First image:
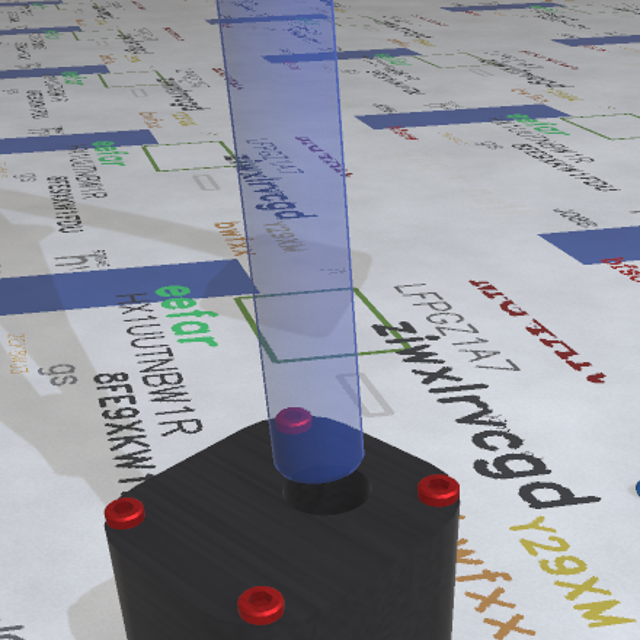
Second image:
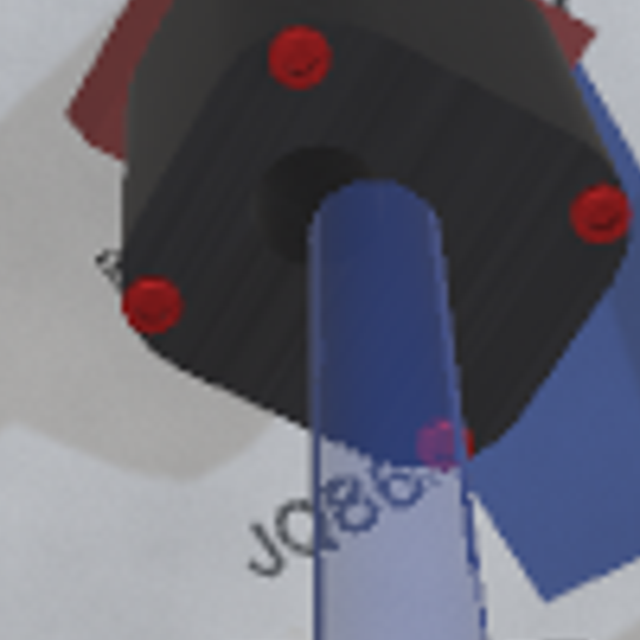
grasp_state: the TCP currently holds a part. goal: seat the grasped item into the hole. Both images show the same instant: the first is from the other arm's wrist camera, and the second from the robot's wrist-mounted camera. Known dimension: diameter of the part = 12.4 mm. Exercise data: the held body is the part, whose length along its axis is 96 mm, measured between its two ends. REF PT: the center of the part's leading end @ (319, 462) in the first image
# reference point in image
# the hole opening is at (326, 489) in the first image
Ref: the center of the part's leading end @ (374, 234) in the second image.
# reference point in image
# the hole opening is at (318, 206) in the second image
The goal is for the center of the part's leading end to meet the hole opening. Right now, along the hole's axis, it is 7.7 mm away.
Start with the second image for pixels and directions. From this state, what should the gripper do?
Tilt the part's back end 3° right and 3° closer to the camera, pivoting on its tip. Shift the part 4.8 mm left. Then slide it straight in.
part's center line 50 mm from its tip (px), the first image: (281, 68)
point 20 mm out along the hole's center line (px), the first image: (322, 365)
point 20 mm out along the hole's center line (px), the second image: (332, 298)
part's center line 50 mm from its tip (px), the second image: (395, 554)
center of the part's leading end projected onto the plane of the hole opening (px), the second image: (367, 201)
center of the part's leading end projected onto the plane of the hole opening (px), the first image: (320, 508)
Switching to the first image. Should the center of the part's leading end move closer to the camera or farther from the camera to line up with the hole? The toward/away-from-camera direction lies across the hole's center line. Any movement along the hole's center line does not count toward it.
farther
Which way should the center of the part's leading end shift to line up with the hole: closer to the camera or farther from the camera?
farther
